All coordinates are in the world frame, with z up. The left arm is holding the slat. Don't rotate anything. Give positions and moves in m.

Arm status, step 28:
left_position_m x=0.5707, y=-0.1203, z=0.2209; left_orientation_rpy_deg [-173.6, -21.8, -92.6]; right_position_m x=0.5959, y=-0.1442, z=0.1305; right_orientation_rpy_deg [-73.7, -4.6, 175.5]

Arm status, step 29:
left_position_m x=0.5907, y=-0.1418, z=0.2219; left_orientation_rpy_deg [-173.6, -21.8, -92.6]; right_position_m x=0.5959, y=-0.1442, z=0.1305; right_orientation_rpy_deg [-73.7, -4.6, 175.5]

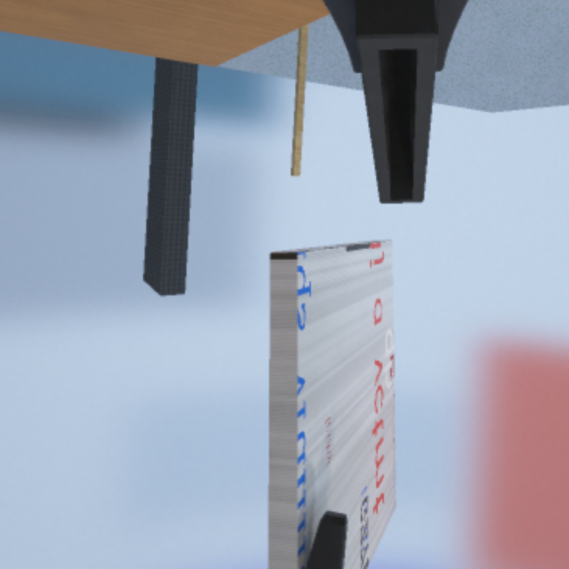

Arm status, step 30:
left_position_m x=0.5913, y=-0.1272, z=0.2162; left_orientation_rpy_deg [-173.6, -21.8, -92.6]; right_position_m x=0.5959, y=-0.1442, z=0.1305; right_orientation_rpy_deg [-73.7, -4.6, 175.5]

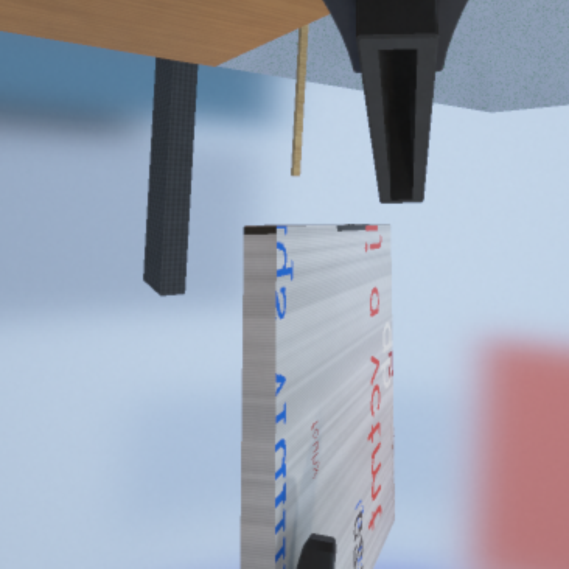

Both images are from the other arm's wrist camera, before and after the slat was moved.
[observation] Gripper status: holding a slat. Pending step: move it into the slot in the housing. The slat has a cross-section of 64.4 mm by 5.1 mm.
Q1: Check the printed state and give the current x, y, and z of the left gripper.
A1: x=0.5913, y=-0.1272, z=0.2162
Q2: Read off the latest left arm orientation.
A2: [-173.6, -21.8, -92.6]
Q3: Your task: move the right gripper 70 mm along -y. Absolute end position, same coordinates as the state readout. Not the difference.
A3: x=0.5959, y=-0.2142, z=0.1305
